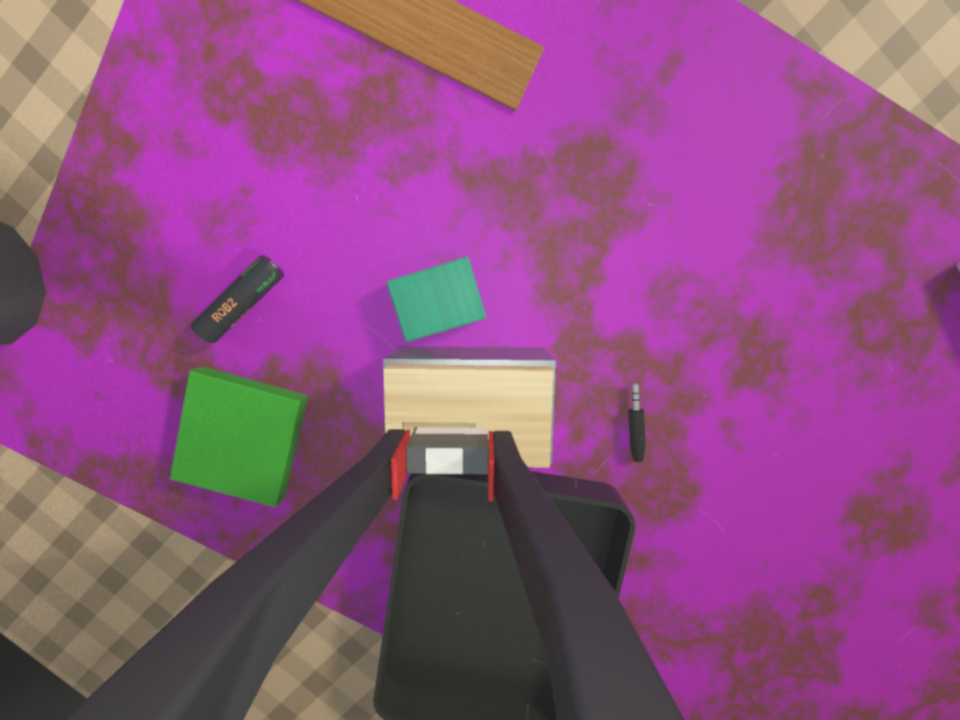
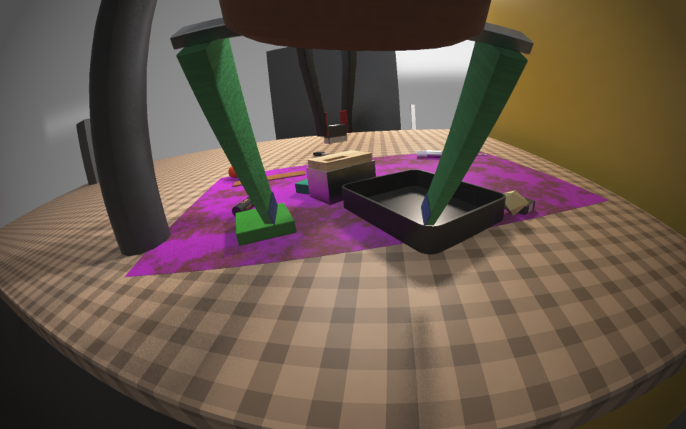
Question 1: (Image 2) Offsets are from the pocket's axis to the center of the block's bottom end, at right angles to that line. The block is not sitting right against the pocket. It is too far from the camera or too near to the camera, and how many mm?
Too far from the camera, by 8.4 mm.
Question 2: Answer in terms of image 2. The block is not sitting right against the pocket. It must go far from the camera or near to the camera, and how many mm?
Near to the camera, by 8.4 mm.
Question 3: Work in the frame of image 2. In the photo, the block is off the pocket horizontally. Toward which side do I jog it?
The left side
